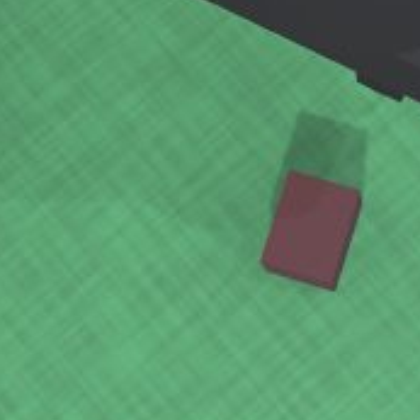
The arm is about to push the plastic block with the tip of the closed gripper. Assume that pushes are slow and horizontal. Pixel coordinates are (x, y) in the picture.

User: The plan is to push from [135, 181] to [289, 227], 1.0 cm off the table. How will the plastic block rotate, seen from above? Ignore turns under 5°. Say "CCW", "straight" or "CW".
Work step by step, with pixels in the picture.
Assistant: In the picture, it goes mostly right.
The center of mass is at [312, 232].
The push's line passes through the center of mass.
Pushing right, through the center of mass, slides it with almost no turn.
Answer: straight
